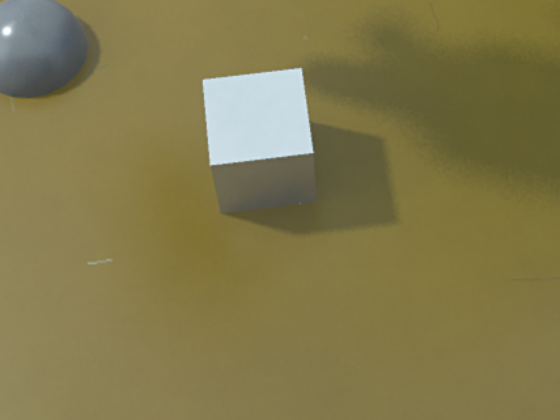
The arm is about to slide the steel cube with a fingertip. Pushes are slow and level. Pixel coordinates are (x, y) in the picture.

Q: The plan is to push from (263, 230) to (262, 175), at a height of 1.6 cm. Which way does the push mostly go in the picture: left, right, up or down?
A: up

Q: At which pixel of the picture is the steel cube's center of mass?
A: (260, 141)

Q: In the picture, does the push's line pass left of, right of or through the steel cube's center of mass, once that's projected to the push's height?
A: Through it

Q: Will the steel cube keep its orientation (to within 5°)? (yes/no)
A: yes
